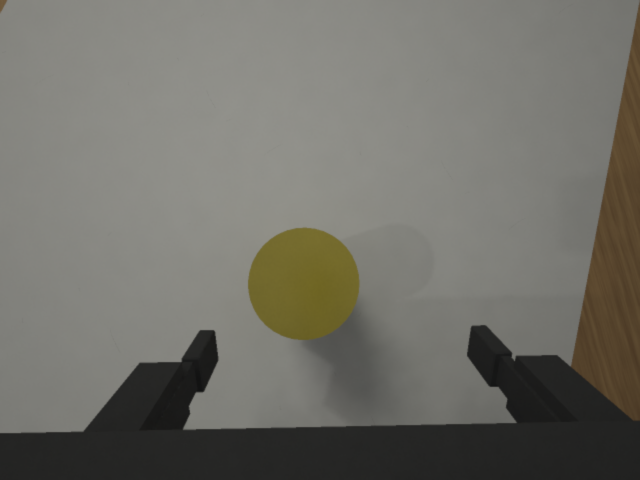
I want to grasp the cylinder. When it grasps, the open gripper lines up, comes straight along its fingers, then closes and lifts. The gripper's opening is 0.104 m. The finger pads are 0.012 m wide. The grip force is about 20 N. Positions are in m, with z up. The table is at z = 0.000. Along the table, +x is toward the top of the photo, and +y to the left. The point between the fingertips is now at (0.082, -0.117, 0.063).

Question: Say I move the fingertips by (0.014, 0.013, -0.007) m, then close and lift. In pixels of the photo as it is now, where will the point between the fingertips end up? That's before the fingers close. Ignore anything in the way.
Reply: (312, 308)

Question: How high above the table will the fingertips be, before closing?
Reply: 0.056 m

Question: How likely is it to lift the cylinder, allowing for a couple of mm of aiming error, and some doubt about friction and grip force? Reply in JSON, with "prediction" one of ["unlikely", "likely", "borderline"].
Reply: {"prediction": "likely"}

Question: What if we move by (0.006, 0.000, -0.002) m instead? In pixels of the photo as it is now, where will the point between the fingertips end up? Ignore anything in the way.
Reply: (342, 327)

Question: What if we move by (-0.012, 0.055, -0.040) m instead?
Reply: (233, 352)

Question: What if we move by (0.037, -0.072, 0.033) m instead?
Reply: (568, 243)

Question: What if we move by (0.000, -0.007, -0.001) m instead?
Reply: (359, 342)
